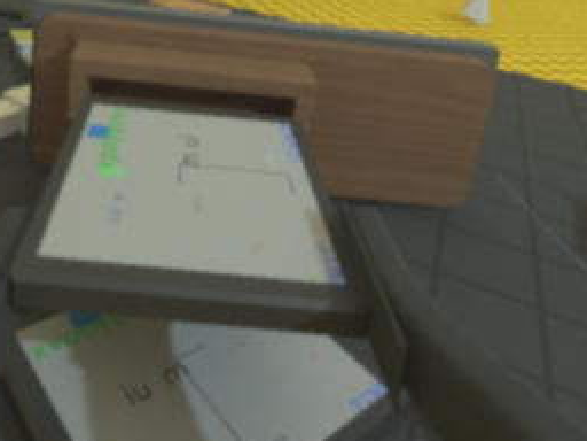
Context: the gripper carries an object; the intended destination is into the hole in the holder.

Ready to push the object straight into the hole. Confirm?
Yes. It's lined up and straight, so slide it straight in.

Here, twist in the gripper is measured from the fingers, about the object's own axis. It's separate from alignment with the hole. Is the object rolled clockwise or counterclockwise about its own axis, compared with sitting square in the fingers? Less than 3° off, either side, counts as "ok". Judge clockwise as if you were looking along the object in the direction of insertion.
Clockwise
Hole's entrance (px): (190, 101)
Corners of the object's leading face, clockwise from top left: (87, 98), (293, 119), (290, 135), (86, 114)
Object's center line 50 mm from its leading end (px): (190, 238)
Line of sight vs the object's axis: 26°
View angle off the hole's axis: 24°
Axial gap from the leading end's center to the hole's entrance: 10 mm
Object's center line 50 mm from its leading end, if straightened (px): (189, 238)
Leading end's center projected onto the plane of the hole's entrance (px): (190, 101)
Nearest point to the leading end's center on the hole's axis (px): (190, 116)
